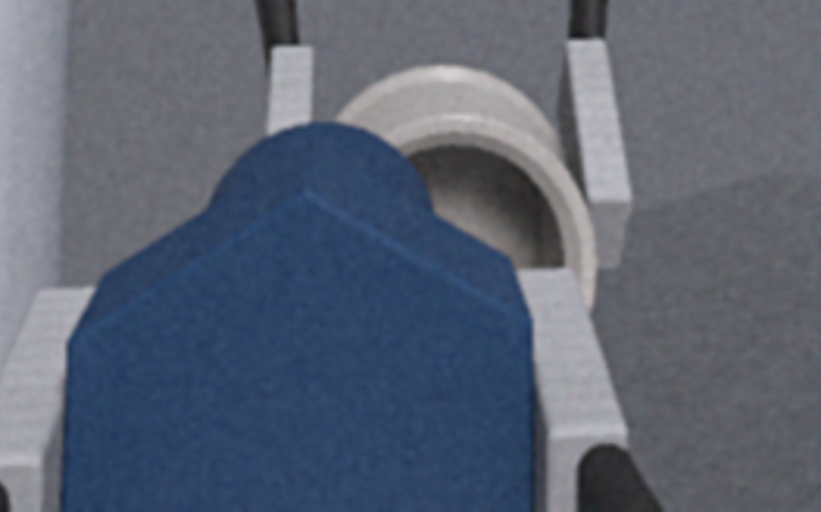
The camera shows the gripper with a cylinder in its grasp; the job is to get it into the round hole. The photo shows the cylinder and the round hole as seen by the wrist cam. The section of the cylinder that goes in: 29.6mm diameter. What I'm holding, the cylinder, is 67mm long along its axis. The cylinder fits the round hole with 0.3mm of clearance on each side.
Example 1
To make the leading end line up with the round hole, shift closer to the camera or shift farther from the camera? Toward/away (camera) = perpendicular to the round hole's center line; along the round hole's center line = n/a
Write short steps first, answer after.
Leading end at (319, 241), round hole at (452, 269)
Gap along the axis ≈ 6.1 mm
Pushed straight in, it lands at (320, 228)
Its miss has a component of 59.1 px closer to the camera
Scale that way ≈ 8.15 px/mm
Offset = 59.1 / 8.15 = 7.3 mm
Answer: Farther
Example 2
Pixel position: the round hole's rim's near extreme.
(442, 148)
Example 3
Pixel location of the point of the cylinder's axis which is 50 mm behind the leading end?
(307, 398)
